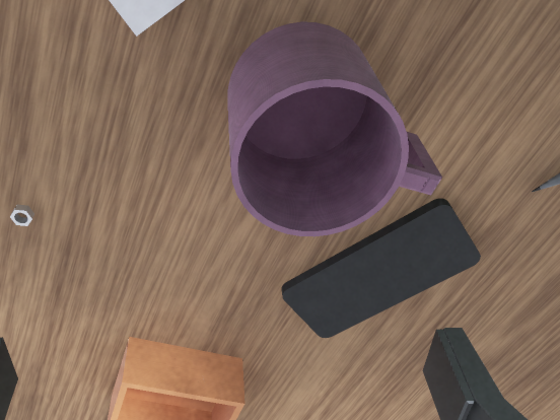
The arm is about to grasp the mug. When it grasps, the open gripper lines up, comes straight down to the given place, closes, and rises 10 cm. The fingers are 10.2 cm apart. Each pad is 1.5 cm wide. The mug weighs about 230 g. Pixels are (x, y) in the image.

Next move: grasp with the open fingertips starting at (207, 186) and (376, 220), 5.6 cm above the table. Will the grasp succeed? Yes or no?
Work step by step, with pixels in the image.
Way in: clear.
The fingers overlap it by 2.7 cm from their tips.
They meet a corner or a slope.
That's too steep for friction to hold.
Answer: No
